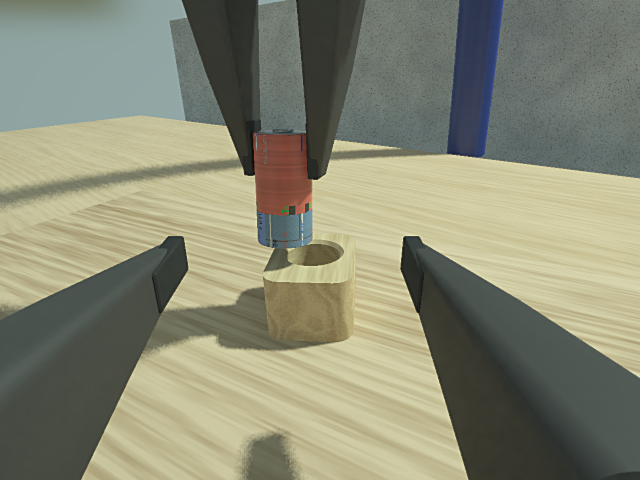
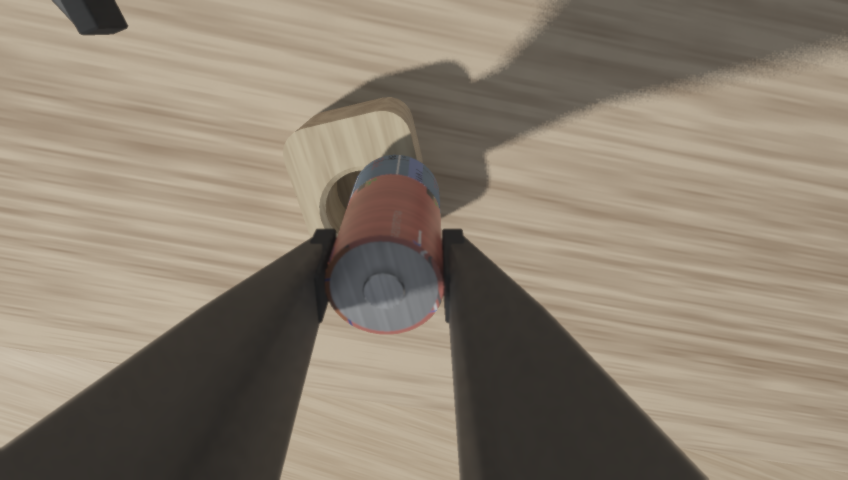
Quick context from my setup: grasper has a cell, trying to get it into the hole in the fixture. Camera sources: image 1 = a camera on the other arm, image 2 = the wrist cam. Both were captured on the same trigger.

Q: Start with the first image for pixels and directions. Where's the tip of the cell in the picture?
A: (285, 239)
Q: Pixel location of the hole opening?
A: (313, 251)
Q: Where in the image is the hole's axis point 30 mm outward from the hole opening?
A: (310, 194)
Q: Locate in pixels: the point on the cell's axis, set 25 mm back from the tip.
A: (284, 188)
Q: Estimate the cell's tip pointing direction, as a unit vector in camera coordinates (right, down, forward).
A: [-0.01, 0.95, 0.33]
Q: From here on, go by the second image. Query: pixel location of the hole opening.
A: (365, 211)
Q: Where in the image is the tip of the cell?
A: (396, 194)
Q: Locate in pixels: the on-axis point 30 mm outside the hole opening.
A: (354, 249)
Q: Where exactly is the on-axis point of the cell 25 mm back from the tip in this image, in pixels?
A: (391, 233)
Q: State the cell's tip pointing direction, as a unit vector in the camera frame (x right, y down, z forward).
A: [0.01, -0.47, 0.88]
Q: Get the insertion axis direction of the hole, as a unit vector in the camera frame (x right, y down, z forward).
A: [0.00, -0.39, 0.92]
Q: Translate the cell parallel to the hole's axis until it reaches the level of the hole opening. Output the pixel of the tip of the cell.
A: (398, 186)
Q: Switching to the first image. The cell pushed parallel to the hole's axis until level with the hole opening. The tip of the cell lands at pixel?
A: (286, 256)
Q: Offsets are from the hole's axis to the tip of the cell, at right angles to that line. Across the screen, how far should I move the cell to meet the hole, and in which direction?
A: 13.4 mm to the right
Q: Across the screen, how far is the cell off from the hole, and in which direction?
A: 13.4 mm to the left
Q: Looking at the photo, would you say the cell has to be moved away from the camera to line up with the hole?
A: Yes
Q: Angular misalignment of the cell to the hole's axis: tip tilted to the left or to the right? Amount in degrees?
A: left, 3°
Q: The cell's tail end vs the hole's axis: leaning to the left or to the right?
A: right
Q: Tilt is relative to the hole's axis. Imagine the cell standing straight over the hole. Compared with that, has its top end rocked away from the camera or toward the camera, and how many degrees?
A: Away from the camera, 5 degrees.
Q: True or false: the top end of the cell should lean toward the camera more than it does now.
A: True
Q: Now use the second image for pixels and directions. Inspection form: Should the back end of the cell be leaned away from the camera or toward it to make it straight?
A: The back end should be leaned 5° toward the camera.
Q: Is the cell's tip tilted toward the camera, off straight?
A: Yes.
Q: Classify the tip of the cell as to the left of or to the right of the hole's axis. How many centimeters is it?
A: right, 0.84 cm
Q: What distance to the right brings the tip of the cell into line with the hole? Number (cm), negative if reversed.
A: -0.84
